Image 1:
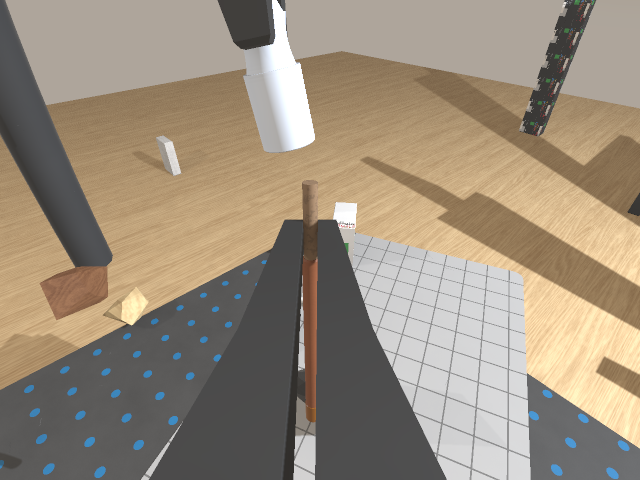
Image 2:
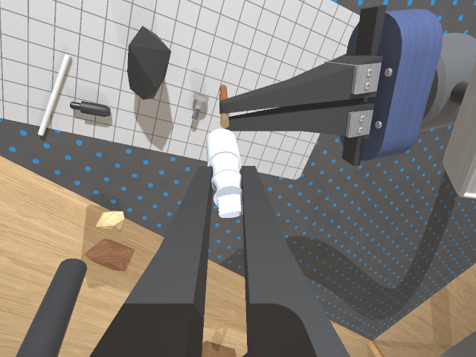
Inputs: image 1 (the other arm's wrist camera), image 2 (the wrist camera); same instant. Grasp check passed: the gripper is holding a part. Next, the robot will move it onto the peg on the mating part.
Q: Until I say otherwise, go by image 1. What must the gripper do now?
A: Swing the part's back end 11 degrees right and 3 degrees farther from the camera, pivoting on its leading end. Shift the part 6.3 mm right and 3.2 mm closer to the camera. Then slide it straight on.

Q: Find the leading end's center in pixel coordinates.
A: (289, 144)

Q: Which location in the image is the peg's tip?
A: (309, 182)

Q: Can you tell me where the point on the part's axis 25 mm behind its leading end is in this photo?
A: (268, 58)

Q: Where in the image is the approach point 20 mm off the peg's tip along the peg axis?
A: (309, 119)

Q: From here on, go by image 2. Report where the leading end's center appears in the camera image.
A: (221, 141)

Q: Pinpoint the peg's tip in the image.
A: (224, 123)

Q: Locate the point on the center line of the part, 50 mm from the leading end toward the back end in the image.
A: (230, 205)

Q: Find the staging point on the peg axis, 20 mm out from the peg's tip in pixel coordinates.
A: (225, 135)

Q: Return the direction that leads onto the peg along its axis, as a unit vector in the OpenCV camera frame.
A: [-0.06, -0.48, 0.87]

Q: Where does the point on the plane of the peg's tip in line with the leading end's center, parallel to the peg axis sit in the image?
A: (221, 134)

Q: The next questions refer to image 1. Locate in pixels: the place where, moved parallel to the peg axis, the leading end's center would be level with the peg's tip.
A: (291, 179)

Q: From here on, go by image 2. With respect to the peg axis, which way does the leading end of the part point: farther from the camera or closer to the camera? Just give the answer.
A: closer

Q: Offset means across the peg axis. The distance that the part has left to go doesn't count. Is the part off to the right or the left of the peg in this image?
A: The left

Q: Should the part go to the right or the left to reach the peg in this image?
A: The right
